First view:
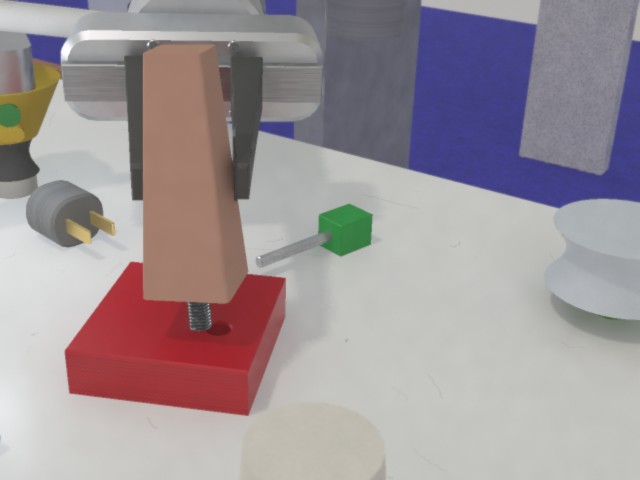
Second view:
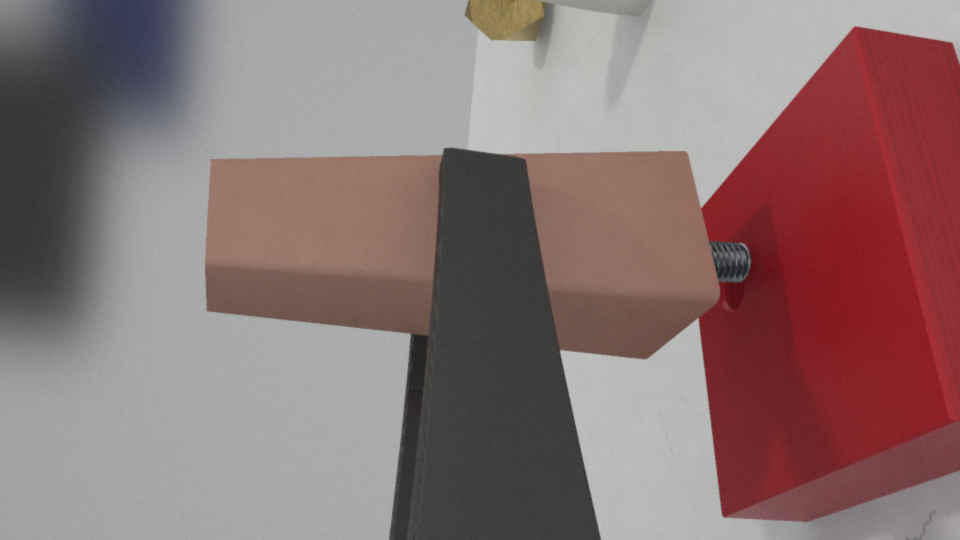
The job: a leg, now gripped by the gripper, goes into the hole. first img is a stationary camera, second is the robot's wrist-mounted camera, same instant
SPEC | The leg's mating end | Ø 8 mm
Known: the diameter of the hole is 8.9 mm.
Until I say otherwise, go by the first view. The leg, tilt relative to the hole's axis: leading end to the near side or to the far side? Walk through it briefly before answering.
If it were straight, the leg would be seen about 58° from end-on
It's seen about 65° from end-on
Its back end leans 65 - 58 = 7° to the far side, so its leading end points to the near side
=> near side

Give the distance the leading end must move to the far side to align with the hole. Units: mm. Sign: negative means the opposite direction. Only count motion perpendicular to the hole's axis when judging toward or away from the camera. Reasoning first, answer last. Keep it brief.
The first view: leading end at (200, 327), hole at (218, 328)
The second view: leading end at (740, 262), hole at (732, 286)
Let g be the gap along the axis, d the offset away from the first view's camera, and s the offset to the right in the first view
s ≈ -6.4 mm
In the first view it looks 0.6 mm out along the axis: 0.85 g + 0.53 d + 0.01 s = 0.6
In the second view it looks -1.0 mm out along the axis: 0.89 g - 0.32 d + 0.32 s = -1.0
Solving: g = 1.0 mm, d = -0.4 mm
=> +0.4

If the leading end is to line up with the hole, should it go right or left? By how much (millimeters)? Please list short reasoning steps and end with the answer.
Leading end at (200, 327), hole at (218, 328)
Gap along the axis ≈ 1.1 mm
Pushed straight in, it lands at (200, 329)
Its miss has a component of 17.9 px left
Scale that way ≈ 2.81 px/mm
Offset = 17.9 / 2.81 = 6.4 mm
=> right, 6.4 mm

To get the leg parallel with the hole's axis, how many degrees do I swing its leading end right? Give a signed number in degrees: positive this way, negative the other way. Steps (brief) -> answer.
Leading end at (200, 327)
50 mm back along its center line: (190, 193)
If it were straight, that would be at (196, 199)
The difference has a component of 5.7 px left
At about 3.01 px/mm, that's 5.7 / 3.01 = 1.9 mm
Its back end leans asin(1.9 / 50) = 2° that way, so its leading end points right
=> -2
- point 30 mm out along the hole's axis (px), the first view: (216, 254)
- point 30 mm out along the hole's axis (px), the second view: (589, 271)
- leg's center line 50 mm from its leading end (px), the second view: (495, 250)
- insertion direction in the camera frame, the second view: [0.98, 0.10, 0.18]
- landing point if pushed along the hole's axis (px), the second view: (745, 263)

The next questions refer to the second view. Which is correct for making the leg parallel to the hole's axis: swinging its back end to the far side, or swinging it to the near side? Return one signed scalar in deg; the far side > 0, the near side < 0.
+6

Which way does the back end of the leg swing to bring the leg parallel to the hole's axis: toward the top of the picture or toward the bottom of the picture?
up
